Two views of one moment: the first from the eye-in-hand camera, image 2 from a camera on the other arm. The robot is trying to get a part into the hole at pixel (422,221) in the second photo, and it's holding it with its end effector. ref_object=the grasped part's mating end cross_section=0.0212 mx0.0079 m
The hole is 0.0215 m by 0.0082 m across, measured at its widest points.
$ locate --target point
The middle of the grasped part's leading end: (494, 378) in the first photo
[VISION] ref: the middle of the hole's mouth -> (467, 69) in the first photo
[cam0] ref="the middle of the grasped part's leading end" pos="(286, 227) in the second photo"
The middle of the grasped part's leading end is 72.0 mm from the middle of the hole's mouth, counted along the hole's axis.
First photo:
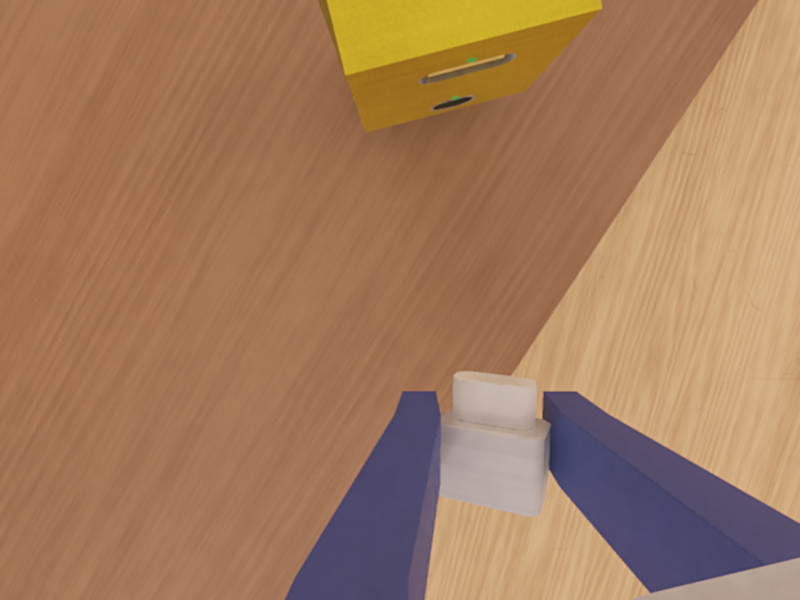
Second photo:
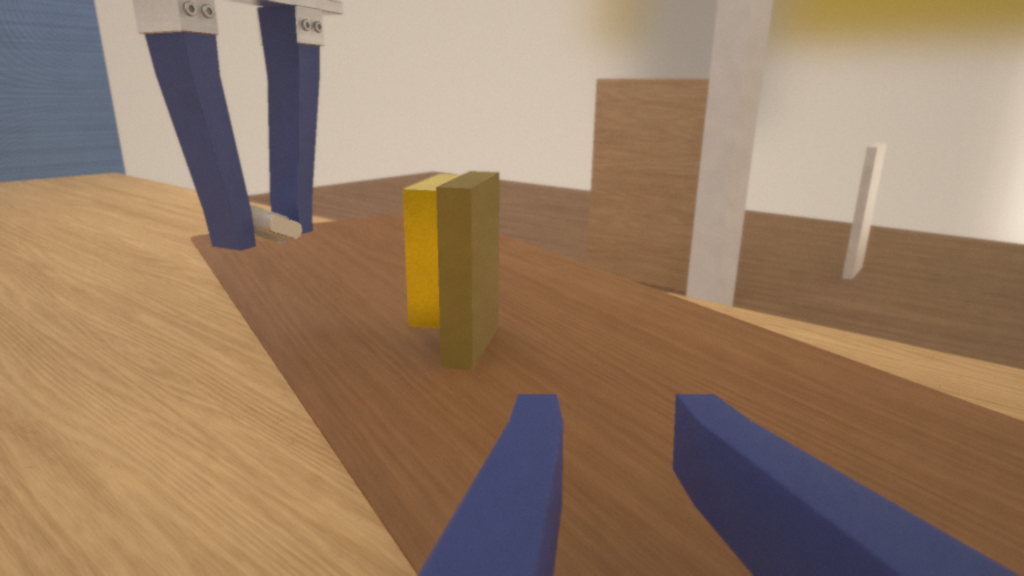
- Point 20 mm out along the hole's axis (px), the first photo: (487, 160)
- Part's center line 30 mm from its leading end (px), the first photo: (491, 489)
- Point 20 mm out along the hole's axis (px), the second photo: (380, 219)
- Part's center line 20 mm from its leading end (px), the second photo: (256, 223)
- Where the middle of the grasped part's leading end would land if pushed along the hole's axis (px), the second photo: (429, 235)
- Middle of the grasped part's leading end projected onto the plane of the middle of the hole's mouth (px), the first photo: (427, 89)

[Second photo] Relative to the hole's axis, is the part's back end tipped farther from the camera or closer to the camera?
Farther

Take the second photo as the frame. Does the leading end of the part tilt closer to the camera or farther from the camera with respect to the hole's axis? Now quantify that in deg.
Closer, 14 degrees

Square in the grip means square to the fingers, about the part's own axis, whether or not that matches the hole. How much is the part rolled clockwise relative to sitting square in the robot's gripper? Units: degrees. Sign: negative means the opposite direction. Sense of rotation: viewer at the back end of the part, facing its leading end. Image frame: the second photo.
-24

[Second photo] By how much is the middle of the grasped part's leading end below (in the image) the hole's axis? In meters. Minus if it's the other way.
0.006

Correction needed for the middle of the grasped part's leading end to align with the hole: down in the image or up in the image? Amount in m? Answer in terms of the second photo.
Up, 0.006 m

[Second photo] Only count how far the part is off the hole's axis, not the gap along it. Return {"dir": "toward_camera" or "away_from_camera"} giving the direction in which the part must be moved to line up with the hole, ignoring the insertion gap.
{"dir": "toward_camera"}

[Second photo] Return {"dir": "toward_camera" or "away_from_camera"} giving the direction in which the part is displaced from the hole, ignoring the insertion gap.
{"dir": "away_from_camera"}

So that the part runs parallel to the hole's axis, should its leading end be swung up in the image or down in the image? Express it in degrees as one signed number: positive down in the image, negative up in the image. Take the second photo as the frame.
-3

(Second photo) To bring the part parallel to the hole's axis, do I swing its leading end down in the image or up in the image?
Up

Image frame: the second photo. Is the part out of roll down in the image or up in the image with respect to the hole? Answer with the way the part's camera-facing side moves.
Up

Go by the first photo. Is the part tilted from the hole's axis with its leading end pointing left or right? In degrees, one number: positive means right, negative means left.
14
